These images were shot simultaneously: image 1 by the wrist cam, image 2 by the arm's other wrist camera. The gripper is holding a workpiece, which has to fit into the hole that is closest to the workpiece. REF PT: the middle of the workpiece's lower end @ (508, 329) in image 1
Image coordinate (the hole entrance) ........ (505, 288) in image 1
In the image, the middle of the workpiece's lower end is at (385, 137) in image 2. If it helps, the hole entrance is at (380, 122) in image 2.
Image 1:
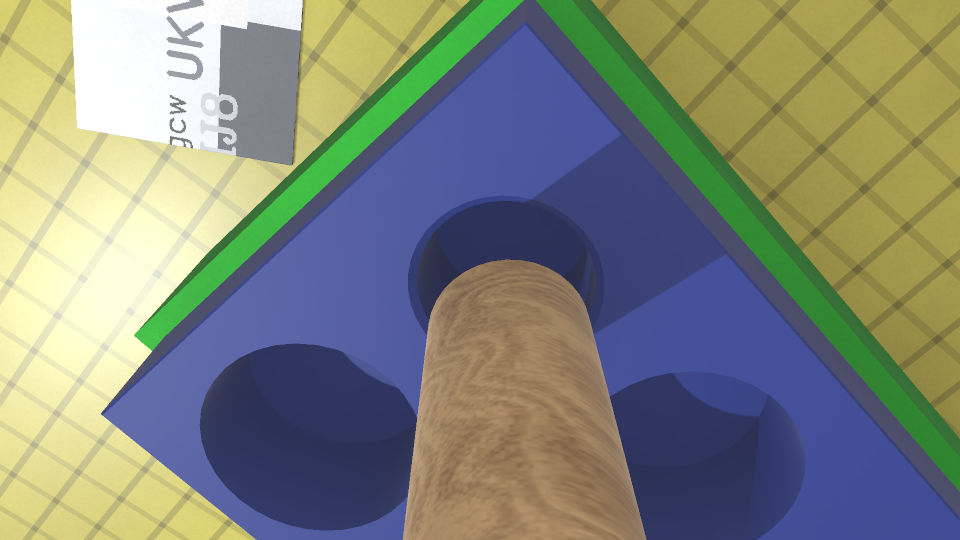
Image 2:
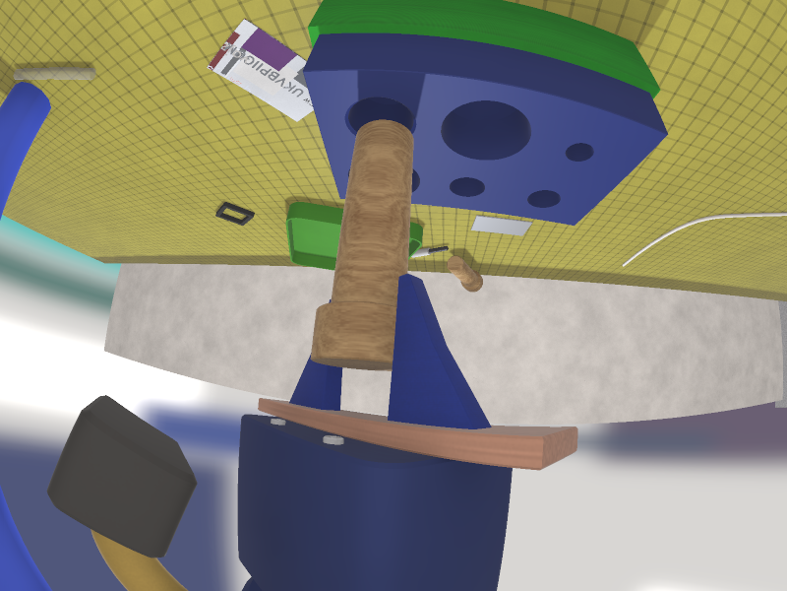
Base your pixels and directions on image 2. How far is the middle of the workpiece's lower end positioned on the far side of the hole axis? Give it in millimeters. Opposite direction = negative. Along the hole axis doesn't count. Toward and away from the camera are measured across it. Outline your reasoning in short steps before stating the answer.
Image 2: leading end at (385, 137), hole at (380, 122)
Image 1: leading end at (508, 329), hole at (505, 288)
Let g be the gap along the axis, d the offset away from image 2's camera, and s the offset to the right in image 2
s ≈ 3.1 mm
In image 2 it looks 6.6 mm out along the axis: 0.73 g + 0.68 d - 0.01 s = 6.6
In image 1 it looks 1.3 mm across the axis (right is positive): -0.76 d + 0.65 s = 1.3
Solving: g = 8.2 mm, d = 0.9 mm
So: 0.9

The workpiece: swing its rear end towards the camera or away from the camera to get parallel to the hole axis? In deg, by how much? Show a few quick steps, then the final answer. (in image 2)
If it were straight, the workpiece would be seen about 50° from end-on
It's seen about 45° from end-on
Its rear end leans 50 - 45 = 5° towards the camera, so its leading end points away from the camera
So: away, 5°

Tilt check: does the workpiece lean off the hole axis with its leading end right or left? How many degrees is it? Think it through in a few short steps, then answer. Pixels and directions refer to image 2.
Leading end at (385, 137)
50 mm back along its center line: (374, 235)
If it were straight, that would be at (370, 239)
The difference has a component of 3.2 px right
At about 2.69 px/mm, that's 3.2 / 2.69 = 1.2 mm
Its rear end leans asin(1.2 / 50) = 1° that way, so its leading end points left
So: left, 1°

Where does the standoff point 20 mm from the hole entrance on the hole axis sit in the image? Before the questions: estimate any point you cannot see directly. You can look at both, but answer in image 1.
(498, 349)

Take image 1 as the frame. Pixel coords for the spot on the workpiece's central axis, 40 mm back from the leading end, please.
(519, 490)

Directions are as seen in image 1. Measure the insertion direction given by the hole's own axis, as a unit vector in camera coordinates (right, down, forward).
[0.08, -0.42, 0.90]

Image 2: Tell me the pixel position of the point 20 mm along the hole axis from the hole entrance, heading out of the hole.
(374, 156)

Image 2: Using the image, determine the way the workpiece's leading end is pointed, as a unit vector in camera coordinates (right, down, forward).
[0.06, -0.95, 0.30]

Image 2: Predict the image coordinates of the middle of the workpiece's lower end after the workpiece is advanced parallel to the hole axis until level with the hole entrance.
(387, 124)

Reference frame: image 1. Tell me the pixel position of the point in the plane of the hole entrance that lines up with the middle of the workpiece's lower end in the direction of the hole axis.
(511, 305)

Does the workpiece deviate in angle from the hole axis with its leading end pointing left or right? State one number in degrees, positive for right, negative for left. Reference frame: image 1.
-4

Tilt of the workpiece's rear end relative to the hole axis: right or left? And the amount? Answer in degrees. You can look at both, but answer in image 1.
right, 4°
